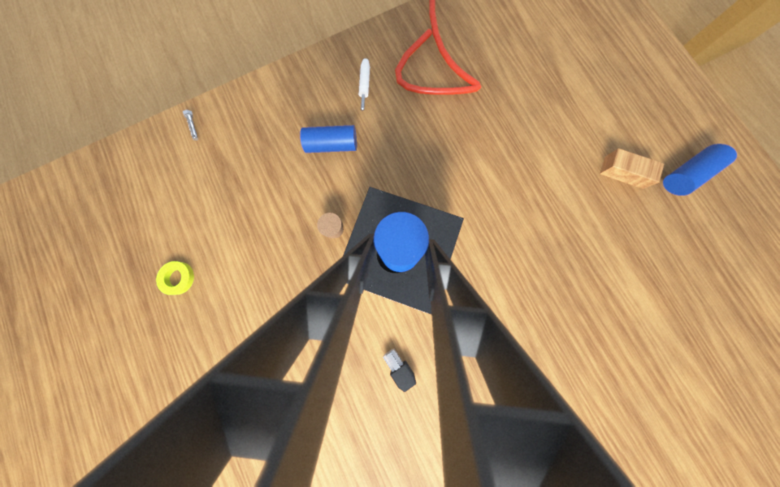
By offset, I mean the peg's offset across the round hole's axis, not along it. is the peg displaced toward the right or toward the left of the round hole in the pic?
toward the right
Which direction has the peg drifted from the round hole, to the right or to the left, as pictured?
It has drifted to the right.
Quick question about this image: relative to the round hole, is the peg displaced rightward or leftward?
It's displaced rightward.
